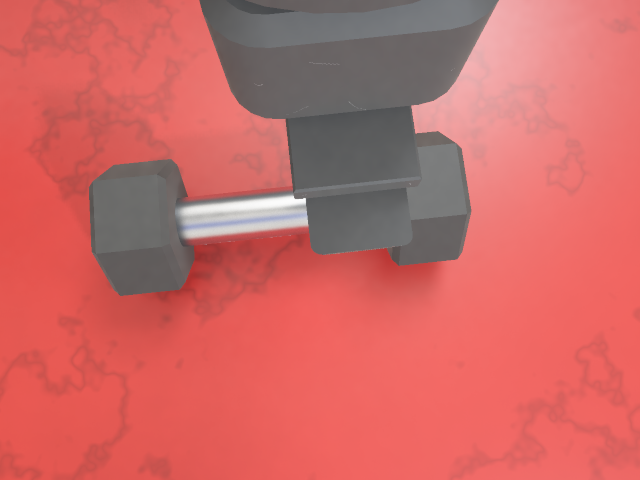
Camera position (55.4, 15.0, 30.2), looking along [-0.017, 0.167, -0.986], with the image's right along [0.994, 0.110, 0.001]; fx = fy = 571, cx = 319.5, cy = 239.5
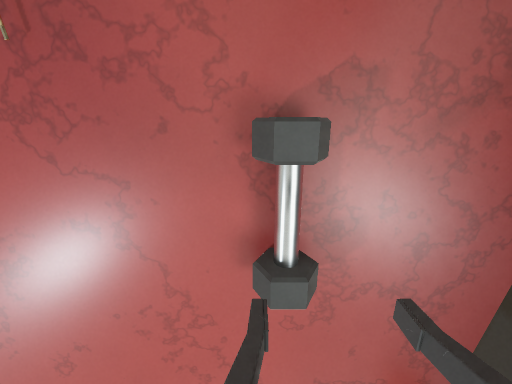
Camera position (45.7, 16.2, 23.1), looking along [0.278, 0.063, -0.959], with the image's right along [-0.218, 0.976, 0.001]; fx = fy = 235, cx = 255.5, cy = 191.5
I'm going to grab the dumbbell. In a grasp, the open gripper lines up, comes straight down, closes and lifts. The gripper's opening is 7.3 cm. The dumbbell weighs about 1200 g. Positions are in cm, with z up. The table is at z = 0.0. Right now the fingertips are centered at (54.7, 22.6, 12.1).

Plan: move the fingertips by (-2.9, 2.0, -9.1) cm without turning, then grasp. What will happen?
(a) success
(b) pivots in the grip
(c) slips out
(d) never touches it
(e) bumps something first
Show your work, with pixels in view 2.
Open fingertips: (290, 211) and (370, 211)
Their height above the table: 3.0 cm
Way in: a finger hits the dumbbell at (289, 208).
Answer: e
